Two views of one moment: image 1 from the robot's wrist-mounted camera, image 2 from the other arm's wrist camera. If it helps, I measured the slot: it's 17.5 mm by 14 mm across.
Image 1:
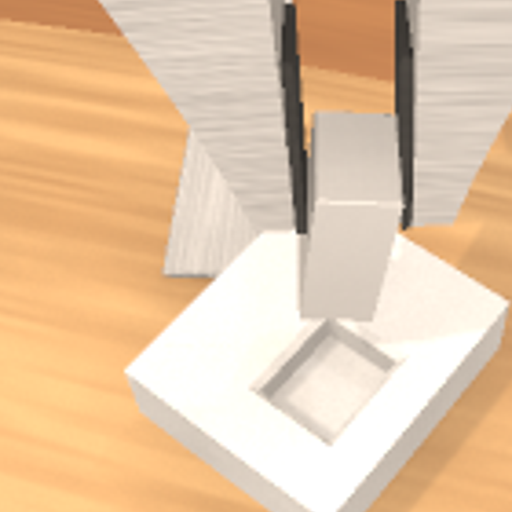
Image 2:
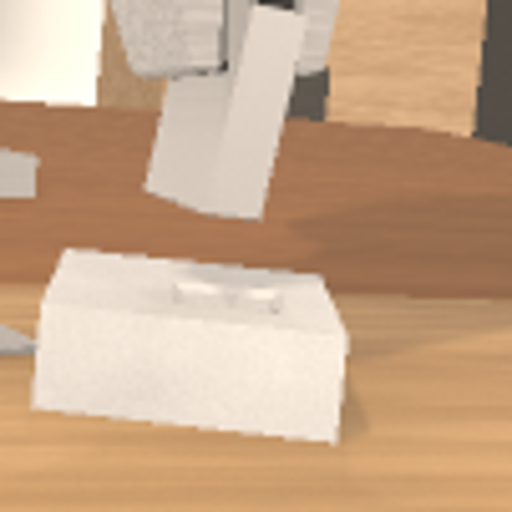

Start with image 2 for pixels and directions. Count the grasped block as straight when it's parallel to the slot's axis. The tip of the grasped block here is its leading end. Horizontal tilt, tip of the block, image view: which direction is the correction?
Right

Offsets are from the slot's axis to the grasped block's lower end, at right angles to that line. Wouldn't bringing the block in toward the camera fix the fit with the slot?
Yes

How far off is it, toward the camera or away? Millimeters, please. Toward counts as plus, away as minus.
-8.1 mm

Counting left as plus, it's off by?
5.4 mm

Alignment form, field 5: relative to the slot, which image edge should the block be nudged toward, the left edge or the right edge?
Right edge
